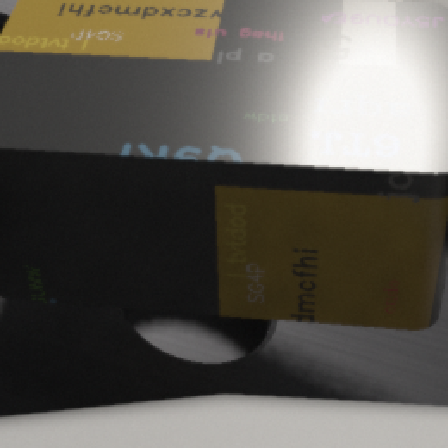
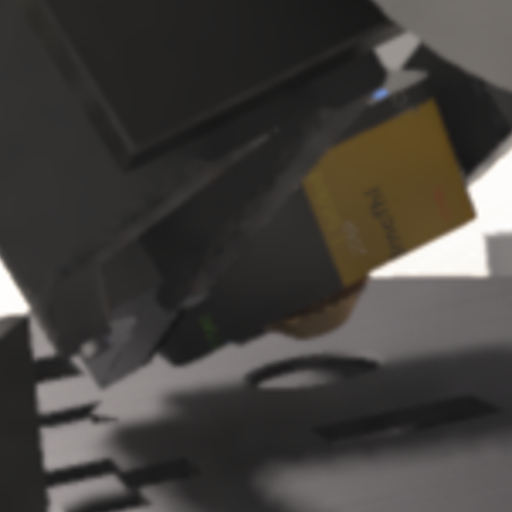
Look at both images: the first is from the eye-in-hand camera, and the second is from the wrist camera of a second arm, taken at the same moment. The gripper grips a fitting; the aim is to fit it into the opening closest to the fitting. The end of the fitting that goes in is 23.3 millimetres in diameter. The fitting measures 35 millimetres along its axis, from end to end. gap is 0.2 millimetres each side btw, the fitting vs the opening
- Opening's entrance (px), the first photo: (197, 296)
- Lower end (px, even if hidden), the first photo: (223, 271)
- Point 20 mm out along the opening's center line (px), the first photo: (231, 199)
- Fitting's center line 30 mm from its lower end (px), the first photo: (218, 103)
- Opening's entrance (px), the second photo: (313, 368)
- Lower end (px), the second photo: (321, 326)
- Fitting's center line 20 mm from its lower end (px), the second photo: (278, 222)
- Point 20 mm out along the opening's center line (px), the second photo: (297, 257)
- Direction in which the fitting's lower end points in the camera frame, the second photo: [0.35, 0.84, 0.41]
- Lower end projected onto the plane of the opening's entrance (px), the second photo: (327, 367)
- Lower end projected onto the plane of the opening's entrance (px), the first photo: (210, 305)
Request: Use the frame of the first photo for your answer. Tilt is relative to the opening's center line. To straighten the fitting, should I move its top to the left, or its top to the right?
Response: Top to the right
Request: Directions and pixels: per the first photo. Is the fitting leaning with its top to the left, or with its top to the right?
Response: Top to the left
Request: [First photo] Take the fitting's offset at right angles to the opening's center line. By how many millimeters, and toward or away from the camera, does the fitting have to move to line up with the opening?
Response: 0.8 mm away from the camera.
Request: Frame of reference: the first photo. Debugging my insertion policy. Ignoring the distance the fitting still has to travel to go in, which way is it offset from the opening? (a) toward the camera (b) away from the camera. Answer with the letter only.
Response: a
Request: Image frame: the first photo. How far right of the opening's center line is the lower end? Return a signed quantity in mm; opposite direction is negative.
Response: 2.3
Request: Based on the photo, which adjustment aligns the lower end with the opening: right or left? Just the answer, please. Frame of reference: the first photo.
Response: Left
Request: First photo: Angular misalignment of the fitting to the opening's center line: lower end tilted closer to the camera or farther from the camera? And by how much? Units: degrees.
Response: Farther, 5°
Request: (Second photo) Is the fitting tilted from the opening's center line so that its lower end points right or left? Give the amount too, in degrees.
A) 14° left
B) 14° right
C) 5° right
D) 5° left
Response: B
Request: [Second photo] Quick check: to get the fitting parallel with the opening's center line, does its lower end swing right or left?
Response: Left
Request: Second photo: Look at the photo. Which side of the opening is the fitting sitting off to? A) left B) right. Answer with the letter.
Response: B
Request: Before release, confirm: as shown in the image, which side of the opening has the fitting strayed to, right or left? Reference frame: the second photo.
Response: Right
